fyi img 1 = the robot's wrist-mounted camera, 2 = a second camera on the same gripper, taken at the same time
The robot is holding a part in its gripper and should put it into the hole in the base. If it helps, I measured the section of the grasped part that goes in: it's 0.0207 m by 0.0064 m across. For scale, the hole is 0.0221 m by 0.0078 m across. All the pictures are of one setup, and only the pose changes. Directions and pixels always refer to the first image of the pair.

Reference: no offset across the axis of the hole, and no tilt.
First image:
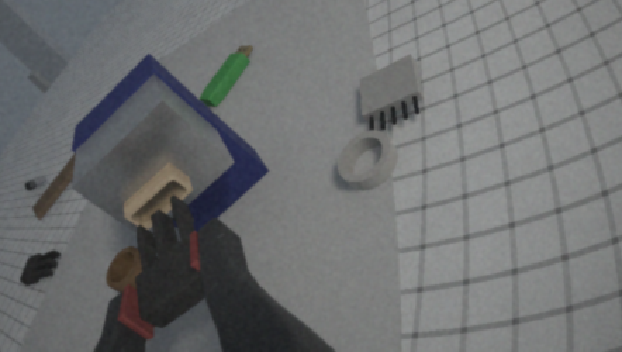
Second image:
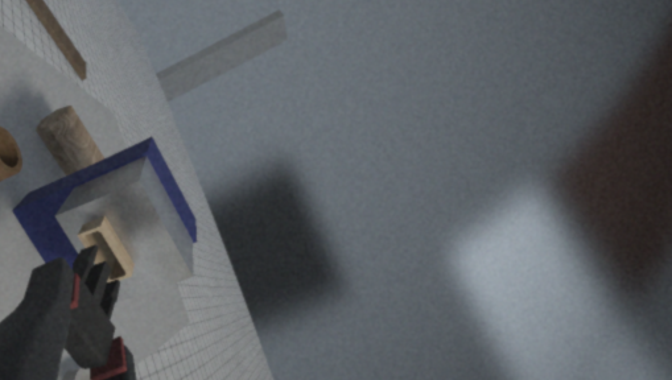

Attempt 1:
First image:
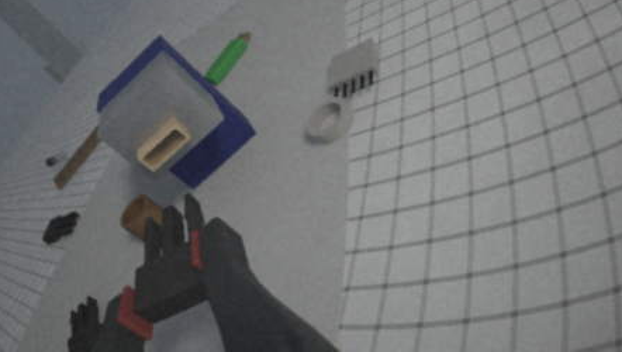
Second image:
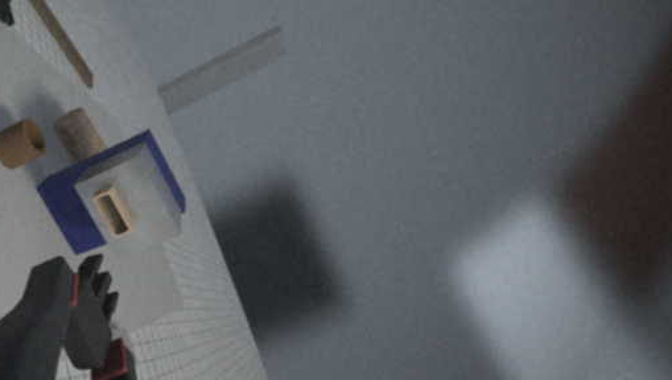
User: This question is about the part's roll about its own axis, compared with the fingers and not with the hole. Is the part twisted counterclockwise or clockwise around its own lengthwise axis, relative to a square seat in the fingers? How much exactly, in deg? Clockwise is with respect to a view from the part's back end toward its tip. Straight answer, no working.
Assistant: 7 degrees clockwise
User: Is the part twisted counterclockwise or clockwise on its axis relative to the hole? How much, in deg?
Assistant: 7 degrees clockwise
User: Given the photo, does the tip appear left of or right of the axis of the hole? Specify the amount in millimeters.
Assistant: 1 mm left

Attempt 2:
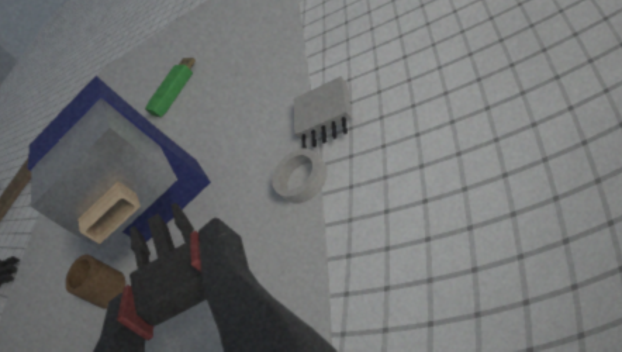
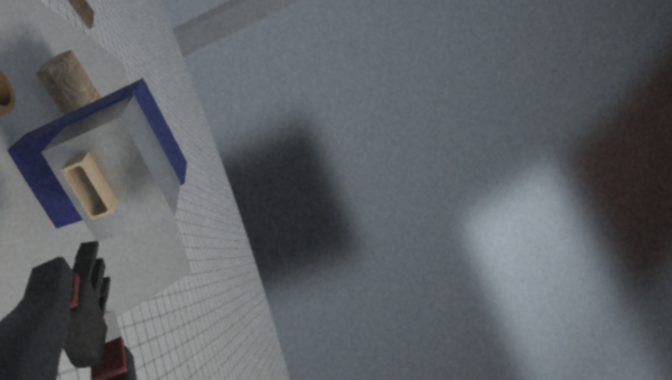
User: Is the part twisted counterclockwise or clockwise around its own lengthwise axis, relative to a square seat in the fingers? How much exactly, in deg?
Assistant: 15 degrees clockwise
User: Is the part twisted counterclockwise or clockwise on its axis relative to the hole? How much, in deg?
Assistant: 14 degrees clockwise
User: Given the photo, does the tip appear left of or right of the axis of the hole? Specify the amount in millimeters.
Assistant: 16 mm right
